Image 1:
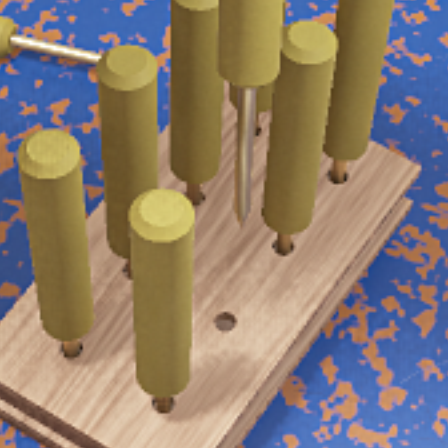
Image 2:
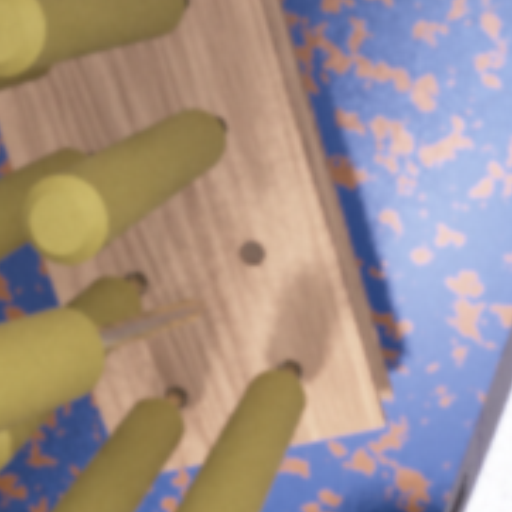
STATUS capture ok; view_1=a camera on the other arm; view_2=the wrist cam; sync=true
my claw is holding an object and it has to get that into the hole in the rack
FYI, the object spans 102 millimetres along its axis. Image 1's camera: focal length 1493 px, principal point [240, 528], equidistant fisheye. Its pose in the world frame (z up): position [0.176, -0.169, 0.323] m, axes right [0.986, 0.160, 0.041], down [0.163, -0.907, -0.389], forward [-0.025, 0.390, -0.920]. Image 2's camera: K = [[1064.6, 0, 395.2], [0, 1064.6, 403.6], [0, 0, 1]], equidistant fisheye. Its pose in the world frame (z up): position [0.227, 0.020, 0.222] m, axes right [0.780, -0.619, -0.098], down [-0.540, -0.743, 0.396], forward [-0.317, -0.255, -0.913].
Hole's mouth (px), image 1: [225, 322]
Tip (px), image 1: [241, 227]
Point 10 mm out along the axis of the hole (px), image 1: [226, 299]
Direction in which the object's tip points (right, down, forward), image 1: [-0.03, 0.60, 0.80]
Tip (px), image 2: [205, 304]
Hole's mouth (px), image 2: [252, 253]
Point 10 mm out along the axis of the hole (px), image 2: [240, 267]
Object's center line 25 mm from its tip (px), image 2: [127, 331]
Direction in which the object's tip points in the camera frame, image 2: [0.28, -0.23, 0.93]
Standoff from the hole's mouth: 38.0 mm
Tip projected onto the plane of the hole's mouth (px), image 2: [257, 243]
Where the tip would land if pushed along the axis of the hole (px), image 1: [234, 320]
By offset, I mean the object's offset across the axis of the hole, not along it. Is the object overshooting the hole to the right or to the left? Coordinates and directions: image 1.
right
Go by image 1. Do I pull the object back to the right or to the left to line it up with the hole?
left
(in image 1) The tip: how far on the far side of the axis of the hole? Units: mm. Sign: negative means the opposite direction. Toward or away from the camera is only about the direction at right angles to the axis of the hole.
0.6
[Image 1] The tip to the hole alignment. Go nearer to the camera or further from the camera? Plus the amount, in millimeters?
Nearer, 0.6 mm
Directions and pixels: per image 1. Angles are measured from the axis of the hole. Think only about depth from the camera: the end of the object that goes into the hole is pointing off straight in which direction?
Toward the camera
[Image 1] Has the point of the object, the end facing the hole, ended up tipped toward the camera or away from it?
Toward the camera
